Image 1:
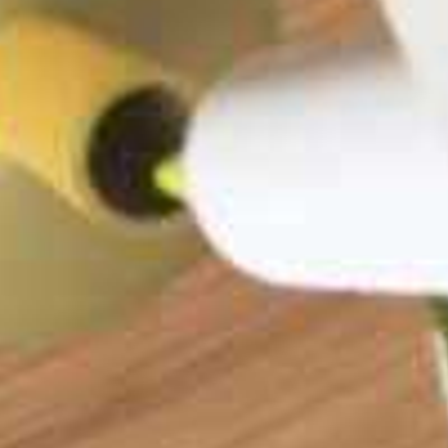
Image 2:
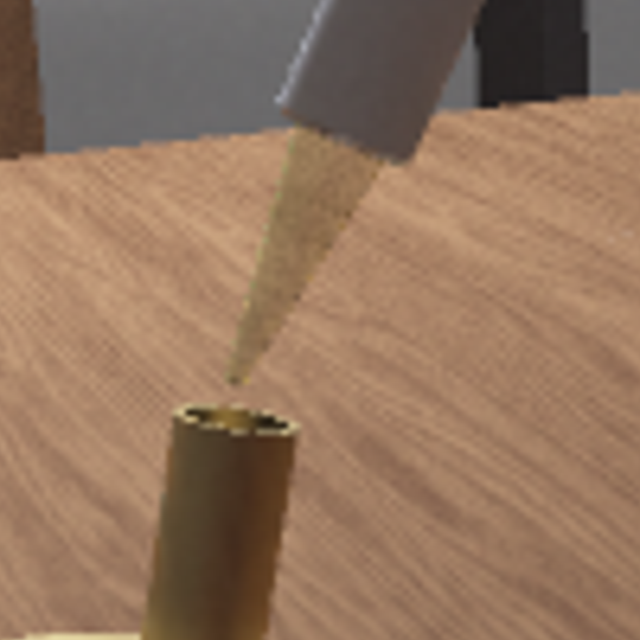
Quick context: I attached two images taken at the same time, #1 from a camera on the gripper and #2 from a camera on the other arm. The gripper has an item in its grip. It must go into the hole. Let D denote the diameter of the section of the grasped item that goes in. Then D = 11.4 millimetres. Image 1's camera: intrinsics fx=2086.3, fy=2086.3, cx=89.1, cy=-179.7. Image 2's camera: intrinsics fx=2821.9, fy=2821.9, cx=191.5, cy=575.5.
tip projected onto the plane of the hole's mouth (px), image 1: (153, 164)
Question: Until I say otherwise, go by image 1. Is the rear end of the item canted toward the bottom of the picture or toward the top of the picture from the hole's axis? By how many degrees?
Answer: 15° up
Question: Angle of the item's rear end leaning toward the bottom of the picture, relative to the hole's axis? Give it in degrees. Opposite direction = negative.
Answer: -15
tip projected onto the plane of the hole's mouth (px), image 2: (227, 417)
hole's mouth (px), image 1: (151, 153)
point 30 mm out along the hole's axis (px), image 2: (274, 167)
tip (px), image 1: (169, 175)
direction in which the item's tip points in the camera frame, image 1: [-0.25, 0.19, 0.95]
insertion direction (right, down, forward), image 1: [-0.32, -0.07, 0.94]
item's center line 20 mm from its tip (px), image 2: (301, 228)
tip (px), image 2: (232, 384)
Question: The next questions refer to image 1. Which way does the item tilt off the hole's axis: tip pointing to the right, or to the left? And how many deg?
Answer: 3° right
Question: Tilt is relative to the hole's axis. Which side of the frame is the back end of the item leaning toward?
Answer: Left
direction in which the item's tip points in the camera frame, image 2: [-0.40, 0.89, 0.20]
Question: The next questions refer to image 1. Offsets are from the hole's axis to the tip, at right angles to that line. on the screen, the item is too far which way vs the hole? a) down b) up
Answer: a
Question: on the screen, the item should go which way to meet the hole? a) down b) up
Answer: b
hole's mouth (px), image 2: (236, 418)
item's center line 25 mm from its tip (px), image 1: (265, 166)
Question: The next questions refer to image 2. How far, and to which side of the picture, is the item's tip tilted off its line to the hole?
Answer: 15° to the left
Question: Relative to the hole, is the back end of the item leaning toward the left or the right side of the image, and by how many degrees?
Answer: Toward the right side, 15 degrees
